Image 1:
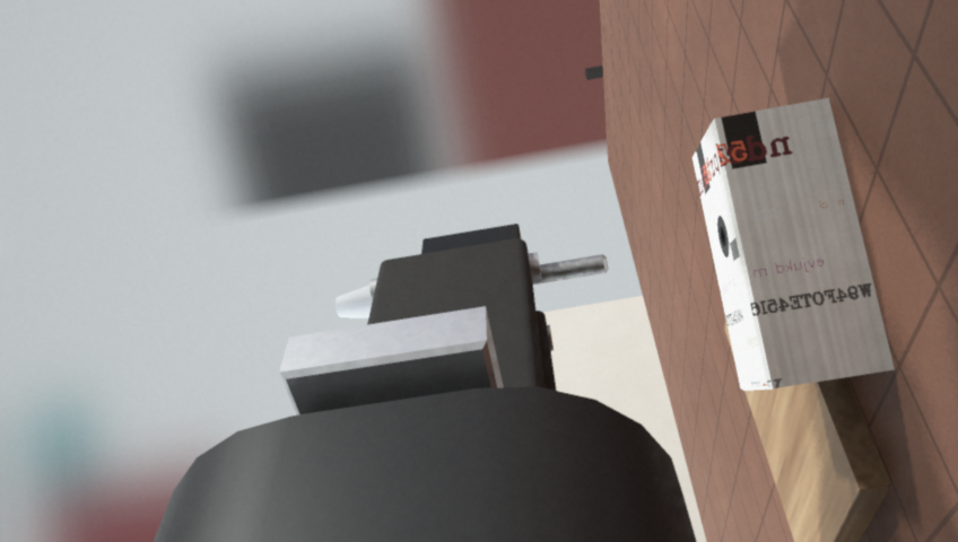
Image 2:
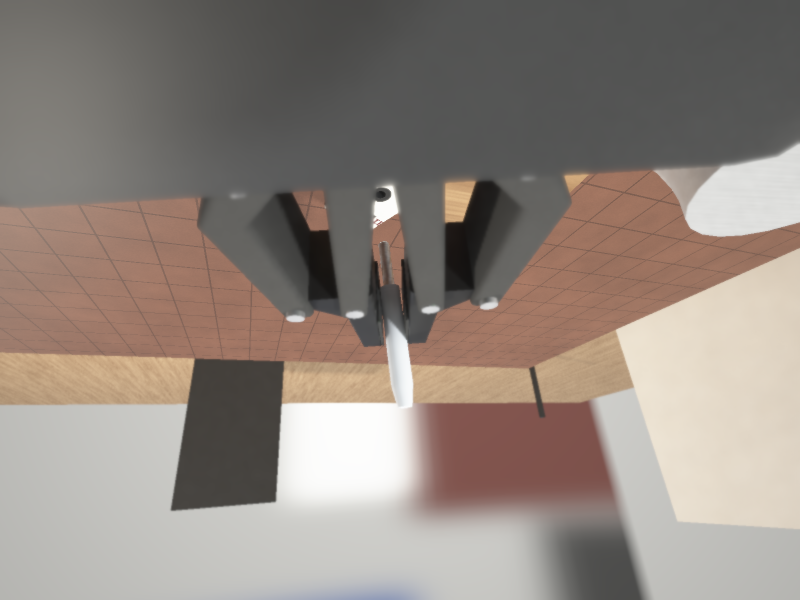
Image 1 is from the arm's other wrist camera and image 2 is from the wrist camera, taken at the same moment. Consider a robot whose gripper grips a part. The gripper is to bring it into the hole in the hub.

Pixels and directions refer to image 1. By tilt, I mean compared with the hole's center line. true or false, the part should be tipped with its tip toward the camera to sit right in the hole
false
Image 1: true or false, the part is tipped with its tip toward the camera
true
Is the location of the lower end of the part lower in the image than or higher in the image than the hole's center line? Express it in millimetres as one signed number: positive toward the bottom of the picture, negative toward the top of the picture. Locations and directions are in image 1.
1
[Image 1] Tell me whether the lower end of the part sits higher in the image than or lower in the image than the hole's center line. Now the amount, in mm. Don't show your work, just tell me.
1 mm lower
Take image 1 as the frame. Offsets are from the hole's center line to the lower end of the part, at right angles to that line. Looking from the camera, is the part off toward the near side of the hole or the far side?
Near side
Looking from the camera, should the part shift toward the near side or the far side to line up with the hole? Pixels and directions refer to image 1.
Far side
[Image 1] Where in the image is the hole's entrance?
(723, 236)
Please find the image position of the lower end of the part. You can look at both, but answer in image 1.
(607, 263)
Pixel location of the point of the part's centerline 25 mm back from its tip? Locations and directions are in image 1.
(490, 282)
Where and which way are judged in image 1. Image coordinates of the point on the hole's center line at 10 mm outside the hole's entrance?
(675, 244)
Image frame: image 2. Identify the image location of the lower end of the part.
(383, 242)
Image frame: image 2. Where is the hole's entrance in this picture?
(380, 194)
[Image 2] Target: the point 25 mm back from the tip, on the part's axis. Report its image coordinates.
(391, 306)
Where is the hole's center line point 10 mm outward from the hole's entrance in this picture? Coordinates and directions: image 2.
(381, 214)
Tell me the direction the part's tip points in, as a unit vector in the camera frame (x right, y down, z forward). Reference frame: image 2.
[-0.13, -0.94, 0.33]
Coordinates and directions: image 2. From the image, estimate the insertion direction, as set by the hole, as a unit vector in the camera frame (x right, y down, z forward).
[-0.07, -0.90, 0.42]
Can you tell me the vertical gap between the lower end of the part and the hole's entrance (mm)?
25
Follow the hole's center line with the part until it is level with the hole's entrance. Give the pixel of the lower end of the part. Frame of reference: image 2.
(380, 190)
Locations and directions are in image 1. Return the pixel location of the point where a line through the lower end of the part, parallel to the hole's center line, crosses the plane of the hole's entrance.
(726, 242)
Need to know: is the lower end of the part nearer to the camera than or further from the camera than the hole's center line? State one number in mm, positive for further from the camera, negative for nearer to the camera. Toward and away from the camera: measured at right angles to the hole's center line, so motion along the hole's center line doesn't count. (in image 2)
-2
